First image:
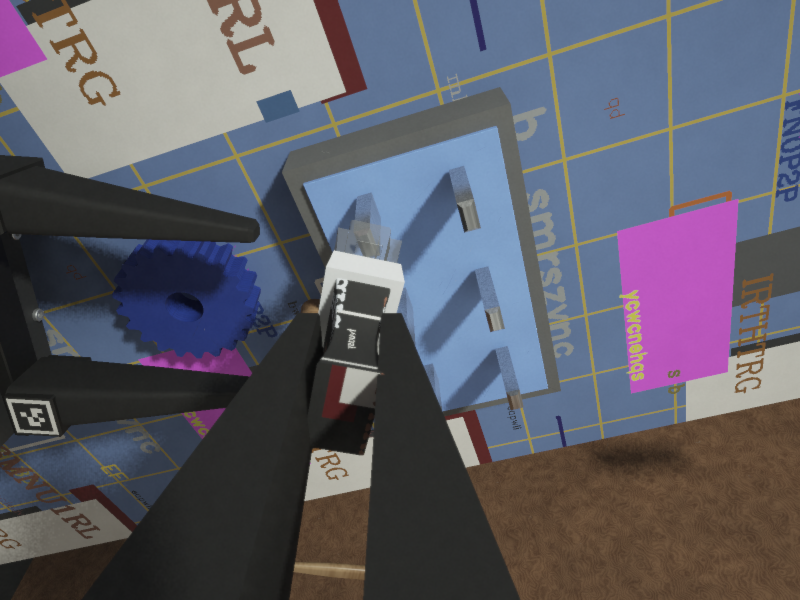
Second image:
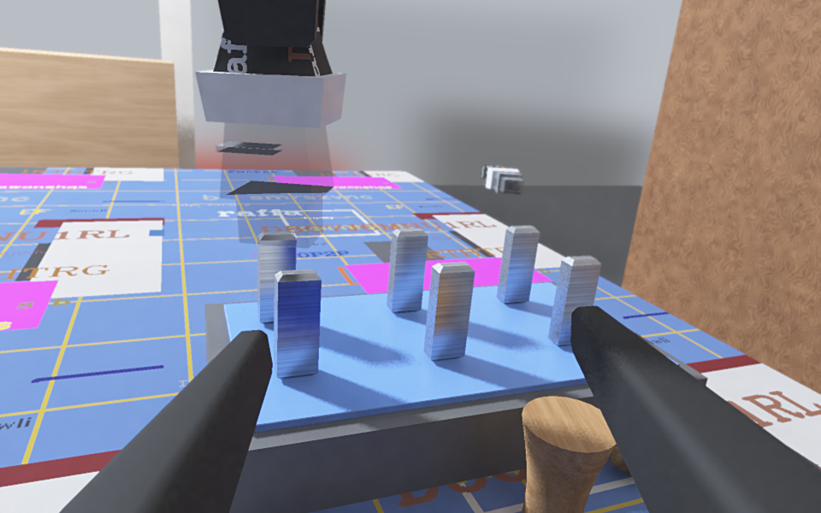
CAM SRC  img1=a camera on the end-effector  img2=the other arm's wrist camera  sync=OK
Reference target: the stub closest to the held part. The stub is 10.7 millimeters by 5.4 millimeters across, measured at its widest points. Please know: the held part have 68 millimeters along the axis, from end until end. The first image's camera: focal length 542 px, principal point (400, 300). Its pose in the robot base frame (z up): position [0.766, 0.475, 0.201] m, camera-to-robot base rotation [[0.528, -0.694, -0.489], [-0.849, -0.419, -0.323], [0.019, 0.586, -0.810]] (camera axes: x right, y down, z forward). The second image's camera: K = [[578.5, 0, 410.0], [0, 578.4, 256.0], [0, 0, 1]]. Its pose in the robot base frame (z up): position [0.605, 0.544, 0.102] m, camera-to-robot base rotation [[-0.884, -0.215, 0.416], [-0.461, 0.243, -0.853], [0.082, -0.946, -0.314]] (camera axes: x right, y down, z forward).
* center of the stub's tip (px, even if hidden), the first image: (366, 246)
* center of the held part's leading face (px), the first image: (366, 248)
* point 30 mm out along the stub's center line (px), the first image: (363, 301)
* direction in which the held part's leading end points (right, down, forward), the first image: [0.02, -0.55, 0.84]
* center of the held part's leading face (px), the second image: (282, 237)
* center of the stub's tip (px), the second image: (298, 272)
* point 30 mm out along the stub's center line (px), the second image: (300, 150)
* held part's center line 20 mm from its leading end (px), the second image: (278, 155)
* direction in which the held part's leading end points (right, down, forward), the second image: [-0.04, 0.94, 0.35]
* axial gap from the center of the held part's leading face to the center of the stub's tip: 9 mm
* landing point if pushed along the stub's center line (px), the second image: (281, 271)
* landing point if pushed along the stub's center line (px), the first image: (366, 234)
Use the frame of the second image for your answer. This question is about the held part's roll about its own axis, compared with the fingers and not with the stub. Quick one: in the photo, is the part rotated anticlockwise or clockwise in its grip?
It's rotated clockwise in its grip.
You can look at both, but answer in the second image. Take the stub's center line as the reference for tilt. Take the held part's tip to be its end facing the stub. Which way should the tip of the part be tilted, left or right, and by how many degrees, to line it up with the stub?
Left, 3 degrees
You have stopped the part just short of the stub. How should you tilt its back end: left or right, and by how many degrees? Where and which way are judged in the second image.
Right, 3°
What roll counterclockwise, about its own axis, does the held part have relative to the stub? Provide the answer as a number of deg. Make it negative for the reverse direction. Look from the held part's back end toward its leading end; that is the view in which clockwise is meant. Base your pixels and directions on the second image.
-29
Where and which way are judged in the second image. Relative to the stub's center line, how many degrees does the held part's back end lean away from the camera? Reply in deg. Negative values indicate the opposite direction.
-2
